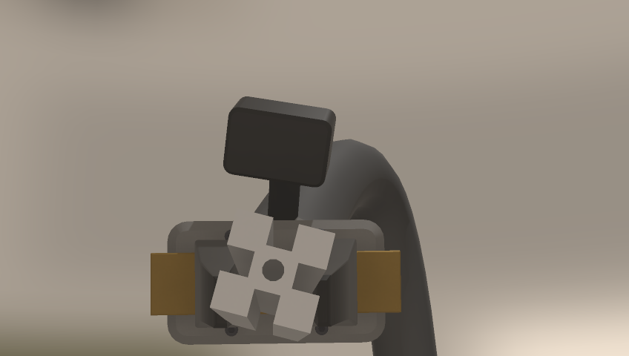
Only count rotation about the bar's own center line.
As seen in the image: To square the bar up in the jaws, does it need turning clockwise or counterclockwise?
Counterclockwise

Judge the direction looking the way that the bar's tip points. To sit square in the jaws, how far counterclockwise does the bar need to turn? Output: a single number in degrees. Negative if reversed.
-15.0

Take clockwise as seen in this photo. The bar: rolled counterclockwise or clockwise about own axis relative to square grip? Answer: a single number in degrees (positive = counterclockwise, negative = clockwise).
-15.0
